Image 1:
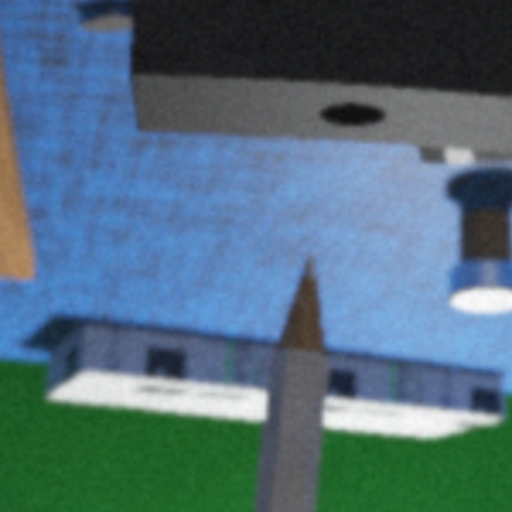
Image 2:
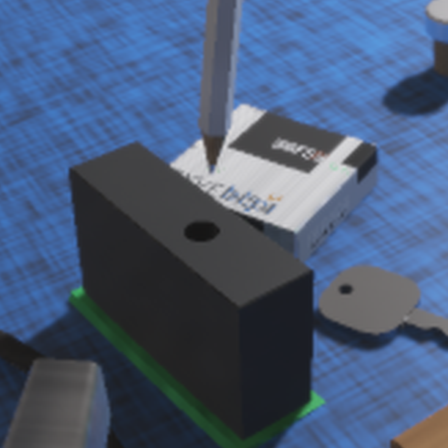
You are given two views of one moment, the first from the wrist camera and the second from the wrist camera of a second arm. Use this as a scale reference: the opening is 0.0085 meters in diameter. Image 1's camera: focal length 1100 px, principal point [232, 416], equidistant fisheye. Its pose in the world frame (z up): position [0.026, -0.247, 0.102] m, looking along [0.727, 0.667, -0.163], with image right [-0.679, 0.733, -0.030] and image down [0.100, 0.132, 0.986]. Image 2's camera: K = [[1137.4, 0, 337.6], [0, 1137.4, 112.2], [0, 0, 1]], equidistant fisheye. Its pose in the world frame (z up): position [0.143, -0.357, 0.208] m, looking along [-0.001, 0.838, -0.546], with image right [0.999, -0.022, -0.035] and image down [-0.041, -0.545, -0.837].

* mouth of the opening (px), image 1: [352, 115]
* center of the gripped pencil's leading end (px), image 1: [311, 254]
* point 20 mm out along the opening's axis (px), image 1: [351, 268]
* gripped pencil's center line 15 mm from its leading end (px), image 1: [298, 376]
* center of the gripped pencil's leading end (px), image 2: [211, 174]
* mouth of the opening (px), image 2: [201, 231]
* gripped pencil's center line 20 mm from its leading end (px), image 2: [217, 96]
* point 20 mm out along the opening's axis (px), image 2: [198, 158]
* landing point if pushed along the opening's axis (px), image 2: [213, 241]
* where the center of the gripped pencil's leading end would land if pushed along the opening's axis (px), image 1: [313, 112]

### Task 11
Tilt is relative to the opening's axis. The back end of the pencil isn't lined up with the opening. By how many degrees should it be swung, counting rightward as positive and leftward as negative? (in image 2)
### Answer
-5°

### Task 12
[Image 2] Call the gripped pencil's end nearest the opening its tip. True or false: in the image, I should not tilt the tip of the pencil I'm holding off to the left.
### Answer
True

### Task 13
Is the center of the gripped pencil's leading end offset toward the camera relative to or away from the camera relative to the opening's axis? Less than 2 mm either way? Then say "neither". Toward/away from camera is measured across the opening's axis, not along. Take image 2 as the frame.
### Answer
toward

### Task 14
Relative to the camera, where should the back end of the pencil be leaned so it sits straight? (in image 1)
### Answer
Toward the camera

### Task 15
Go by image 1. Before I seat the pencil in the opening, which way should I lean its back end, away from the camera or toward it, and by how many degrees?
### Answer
Toward the camera, by 3 degrees.
